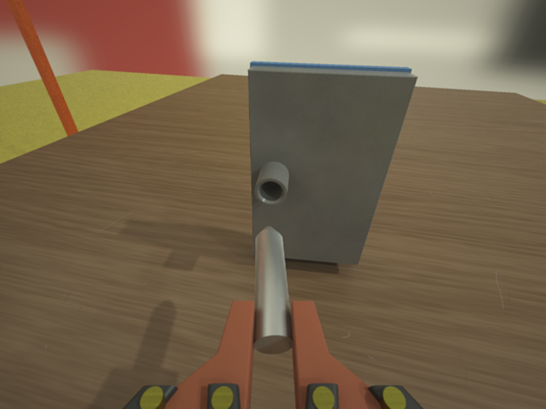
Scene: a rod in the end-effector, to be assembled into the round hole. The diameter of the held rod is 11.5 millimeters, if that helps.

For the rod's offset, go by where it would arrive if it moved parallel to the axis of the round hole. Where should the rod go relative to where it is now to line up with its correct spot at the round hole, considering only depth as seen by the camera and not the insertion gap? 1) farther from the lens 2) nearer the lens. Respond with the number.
2

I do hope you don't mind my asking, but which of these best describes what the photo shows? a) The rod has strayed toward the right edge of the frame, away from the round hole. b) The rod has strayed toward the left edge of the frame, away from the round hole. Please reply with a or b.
a

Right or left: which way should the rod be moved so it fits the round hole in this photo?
left

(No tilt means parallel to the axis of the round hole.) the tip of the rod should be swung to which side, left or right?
right

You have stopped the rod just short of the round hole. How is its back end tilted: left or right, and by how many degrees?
Right, 9°
